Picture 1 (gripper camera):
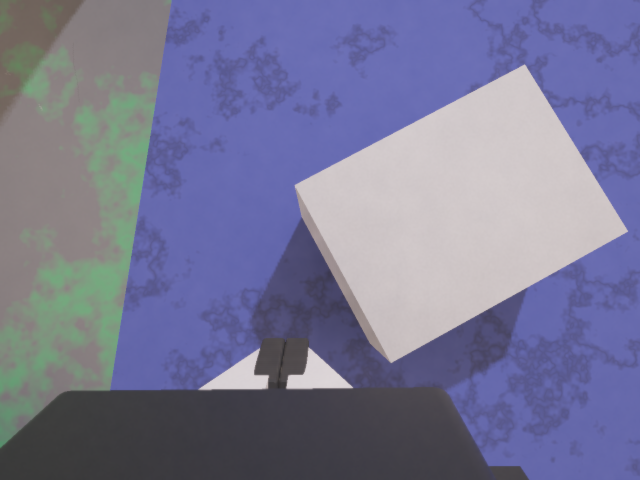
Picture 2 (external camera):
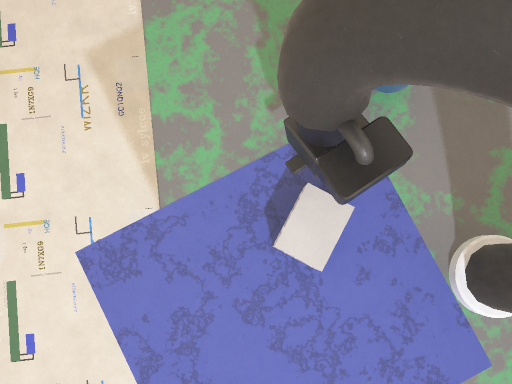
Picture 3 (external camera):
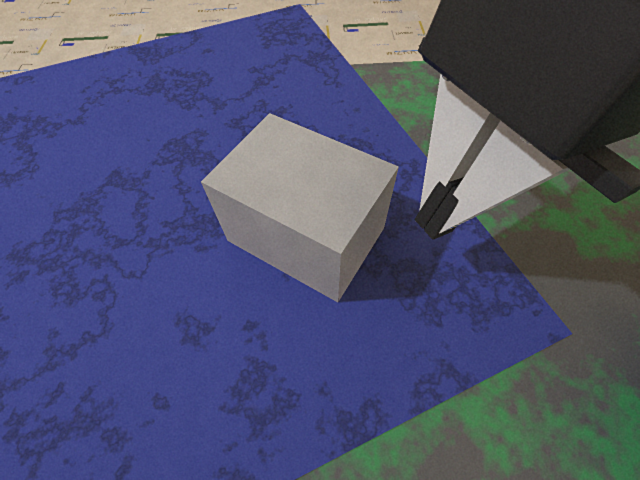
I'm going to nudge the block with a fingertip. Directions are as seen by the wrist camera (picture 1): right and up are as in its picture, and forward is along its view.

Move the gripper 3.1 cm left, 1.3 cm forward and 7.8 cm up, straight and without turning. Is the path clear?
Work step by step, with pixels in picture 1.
Path of the gripper's tip: (286, 360) to (193, 108)
Height above the table: 3.9 cm to 3.5 cm
Nothing is in the way.
Answer: Yes.

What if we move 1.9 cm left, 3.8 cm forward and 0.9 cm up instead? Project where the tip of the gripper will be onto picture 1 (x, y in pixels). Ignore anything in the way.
(241, 310)

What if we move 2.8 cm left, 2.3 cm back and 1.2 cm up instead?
(167, 336)

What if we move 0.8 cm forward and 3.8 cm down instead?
(287, 477)
